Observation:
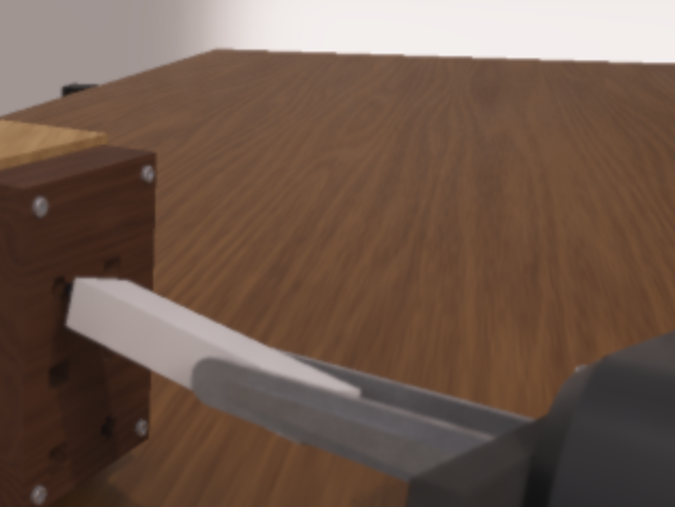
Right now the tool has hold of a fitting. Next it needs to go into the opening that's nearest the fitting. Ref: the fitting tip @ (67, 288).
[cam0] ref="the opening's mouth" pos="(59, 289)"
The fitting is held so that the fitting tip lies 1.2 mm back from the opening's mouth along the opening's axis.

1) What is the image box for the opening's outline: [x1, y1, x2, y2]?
[51, 276, 67, 302]
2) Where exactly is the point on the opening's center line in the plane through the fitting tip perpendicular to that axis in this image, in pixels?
(63, 290)
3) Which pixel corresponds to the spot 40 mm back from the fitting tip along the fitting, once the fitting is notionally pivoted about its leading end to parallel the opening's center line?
(209, 326)
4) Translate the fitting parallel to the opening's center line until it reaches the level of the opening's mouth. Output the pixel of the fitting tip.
(63, 287)
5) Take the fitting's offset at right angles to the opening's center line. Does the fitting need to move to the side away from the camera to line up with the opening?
No
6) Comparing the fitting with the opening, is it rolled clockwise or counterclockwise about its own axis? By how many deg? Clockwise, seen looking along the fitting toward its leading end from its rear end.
Unclear from this view: probably between 36 deg clockwise and 3 deg clockwise. A closer look or another angle would help.
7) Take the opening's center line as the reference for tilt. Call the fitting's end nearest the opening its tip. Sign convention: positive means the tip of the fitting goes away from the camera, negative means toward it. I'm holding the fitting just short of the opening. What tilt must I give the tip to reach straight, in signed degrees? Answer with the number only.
-16
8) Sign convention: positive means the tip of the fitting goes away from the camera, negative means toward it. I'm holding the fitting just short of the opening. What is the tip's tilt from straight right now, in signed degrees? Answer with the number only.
16
